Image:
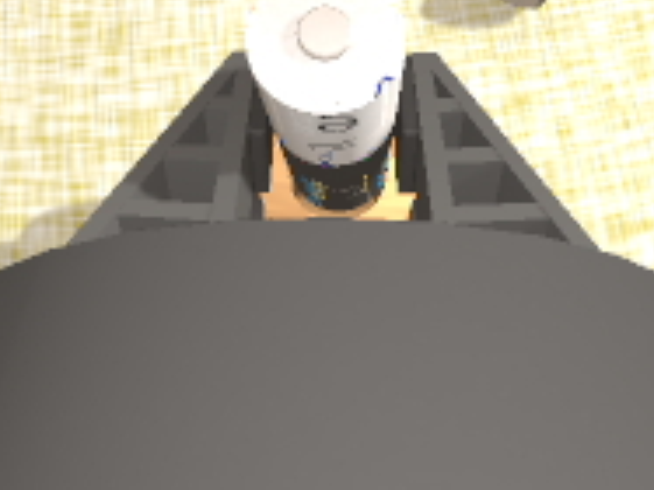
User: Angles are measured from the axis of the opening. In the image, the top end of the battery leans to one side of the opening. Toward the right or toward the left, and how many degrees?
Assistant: Toward the left, 2°
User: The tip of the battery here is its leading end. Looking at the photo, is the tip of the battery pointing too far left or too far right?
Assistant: It's pointing too far right.
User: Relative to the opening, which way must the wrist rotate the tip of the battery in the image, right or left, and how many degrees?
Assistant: Left, 2 degrees
